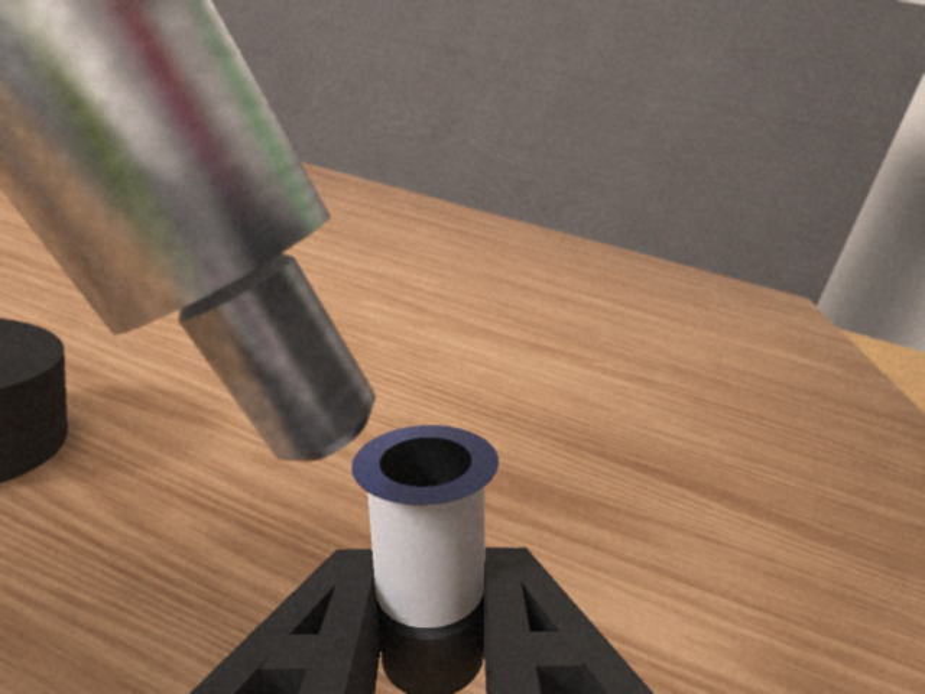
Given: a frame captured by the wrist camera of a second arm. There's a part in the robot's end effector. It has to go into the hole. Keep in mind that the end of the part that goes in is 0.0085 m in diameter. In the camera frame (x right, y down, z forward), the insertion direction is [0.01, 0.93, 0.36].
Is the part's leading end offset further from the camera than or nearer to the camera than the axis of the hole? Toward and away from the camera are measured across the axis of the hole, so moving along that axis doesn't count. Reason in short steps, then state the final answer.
Leading end at [333, 434], hole at [425, 460]
Gap along the axis ≈ 8.6 mm
Pushed straight in, it lands at [343, 529]
Its miss has a component of 59.7 px nearer to the camera
Scale that way ≈ 6.62 px/mm
Offset = 59.7 / 6.62 = 9.0 mm
Answer: nearer
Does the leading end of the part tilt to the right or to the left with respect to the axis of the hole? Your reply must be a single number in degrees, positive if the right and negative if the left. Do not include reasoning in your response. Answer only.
25
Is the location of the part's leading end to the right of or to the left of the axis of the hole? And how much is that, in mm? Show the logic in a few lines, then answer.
Leading end at [333, 434], hole at [425, 460]
Gap along the axis ≈ 8.6 mm
Pushed straight in, it lands at [343, 529]
Its miss has a component of 86.3 px to the left
Scale that way ≈ 11.51 px/mm
Offset = 86.3 / 11.51 = 7.5 mm
Answer: left, 7.5 mm
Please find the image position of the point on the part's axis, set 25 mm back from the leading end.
[118, 106]
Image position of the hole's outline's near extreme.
[430, 487]
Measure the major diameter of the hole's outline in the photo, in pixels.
93 px
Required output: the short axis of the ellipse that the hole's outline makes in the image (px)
50 px
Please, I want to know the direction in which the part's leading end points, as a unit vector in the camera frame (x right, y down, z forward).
[0.42, 0.83, 0.37]
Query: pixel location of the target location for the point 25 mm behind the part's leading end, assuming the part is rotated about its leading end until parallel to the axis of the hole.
[295, 63]
